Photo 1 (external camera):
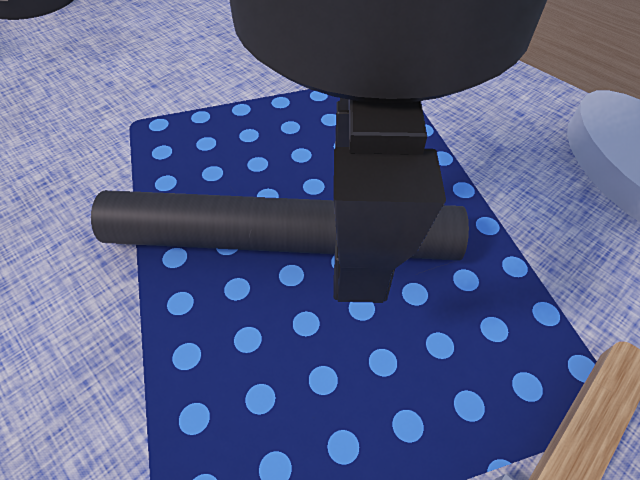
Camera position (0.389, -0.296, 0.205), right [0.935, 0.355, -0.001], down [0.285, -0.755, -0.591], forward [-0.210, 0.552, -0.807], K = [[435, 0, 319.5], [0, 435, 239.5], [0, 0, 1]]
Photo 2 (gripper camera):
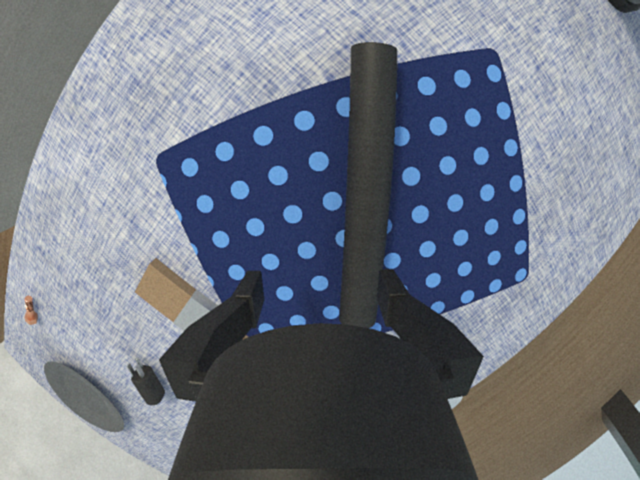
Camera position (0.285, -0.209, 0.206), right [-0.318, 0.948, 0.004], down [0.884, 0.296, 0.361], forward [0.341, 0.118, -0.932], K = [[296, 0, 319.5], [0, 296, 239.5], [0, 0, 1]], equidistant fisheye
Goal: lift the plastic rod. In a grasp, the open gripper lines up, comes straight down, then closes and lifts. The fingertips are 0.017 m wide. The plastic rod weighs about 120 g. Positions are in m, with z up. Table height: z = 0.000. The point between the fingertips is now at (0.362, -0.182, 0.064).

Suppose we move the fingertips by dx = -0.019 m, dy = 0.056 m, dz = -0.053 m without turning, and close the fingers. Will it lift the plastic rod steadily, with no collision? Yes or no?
No

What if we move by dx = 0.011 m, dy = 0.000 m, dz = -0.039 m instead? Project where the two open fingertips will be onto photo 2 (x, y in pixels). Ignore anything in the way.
(268, 270) and (361, 269)

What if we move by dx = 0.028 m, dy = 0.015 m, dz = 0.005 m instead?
(276, 335) and (383, 333)

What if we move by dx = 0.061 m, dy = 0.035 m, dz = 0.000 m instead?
(294, 372) and (387, 370)

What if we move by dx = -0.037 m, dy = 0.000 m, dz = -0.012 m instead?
(283, 218) and (399, 218)
